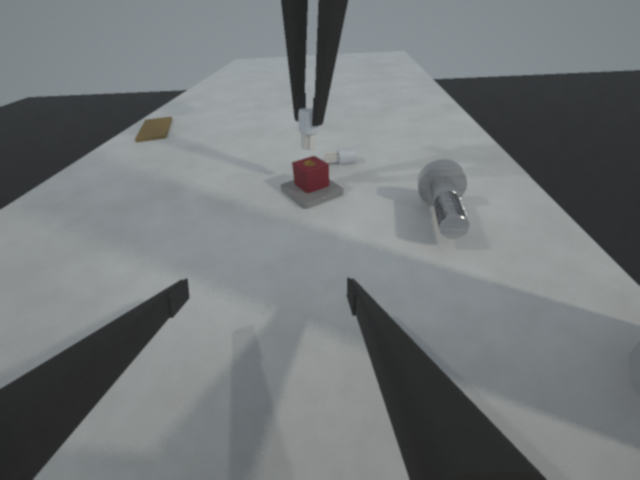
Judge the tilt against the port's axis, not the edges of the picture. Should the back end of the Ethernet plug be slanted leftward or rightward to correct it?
It should be slanted leftward.
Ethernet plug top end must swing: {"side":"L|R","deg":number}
{"side":"L","deg":6}
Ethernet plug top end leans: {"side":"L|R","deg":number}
{"side":"R","deg":6}
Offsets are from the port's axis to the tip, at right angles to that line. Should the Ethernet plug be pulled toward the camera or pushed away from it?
pulled
